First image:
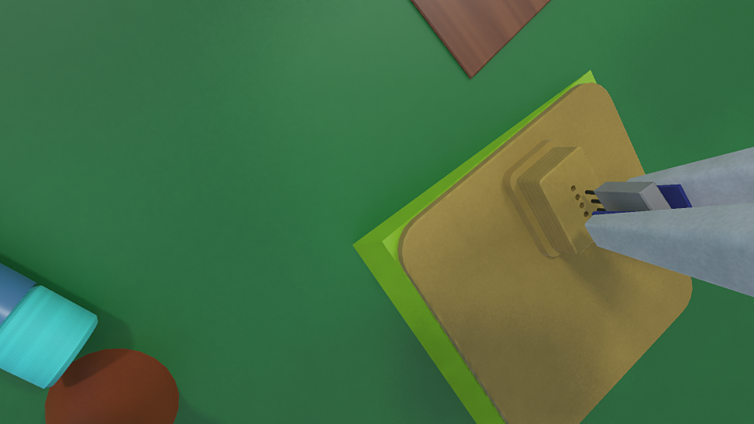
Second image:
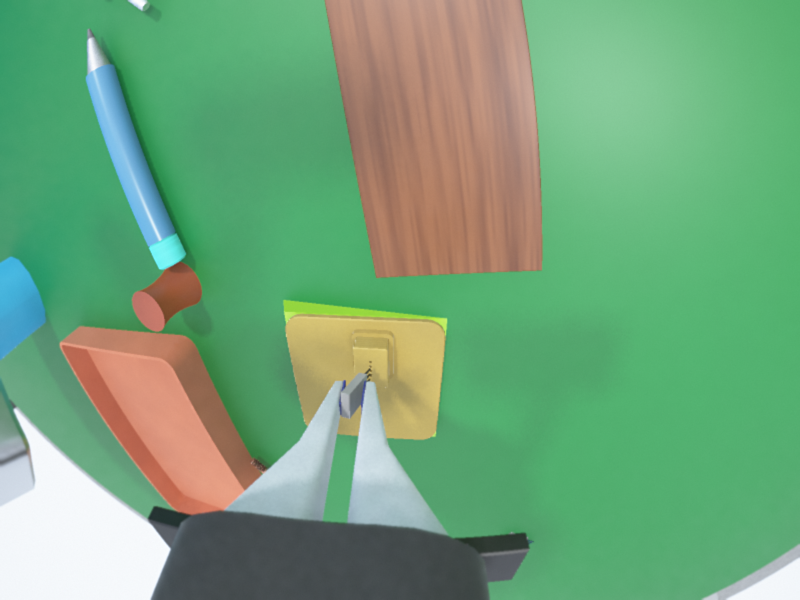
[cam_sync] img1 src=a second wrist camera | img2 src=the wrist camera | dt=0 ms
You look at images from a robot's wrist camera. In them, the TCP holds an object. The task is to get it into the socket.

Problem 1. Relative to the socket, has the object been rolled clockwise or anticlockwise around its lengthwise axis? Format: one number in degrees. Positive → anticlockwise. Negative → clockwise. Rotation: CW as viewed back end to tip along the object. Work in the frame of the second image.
0

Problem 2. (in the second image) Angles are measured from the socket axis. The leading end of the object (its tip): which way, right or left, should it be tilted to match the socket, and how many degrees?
Left, 16°

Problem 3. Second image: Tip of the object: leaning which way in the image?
Right
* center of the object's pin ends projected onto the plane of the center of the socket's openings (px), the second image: (370, 370)
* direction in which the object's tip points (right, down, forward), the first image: [-0.08, -0.06, 0.99]
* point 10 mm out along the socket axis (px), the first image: (613, 205)
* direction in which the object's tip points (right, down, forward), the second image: [0.30, -0.28, 0.91]
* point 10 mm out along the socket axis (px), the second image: (367, 384)
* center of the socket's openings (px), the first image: (580, 201)
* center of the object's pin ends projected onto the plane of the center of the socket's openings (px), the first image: (581, 203)
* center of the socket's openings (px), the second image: (370, 369)

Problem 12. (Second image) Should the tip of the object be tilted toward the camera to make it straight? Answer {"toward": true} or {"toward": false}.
{"toward": true}
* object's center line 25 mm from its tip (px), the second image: (345, 405)

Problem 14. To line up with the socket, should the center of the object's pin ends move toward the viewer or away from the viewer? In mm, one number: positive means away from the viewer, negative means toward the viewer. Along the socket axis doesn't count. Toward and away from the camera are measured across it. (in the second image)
-0.7
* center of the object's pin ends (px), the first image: (595, 205)
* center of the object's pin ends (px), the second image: (369, 376)
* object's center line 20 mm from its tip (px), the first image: (645, 210)

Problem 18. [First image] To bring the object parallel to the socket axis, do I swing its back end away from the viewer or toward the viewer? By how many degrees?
away, 19°
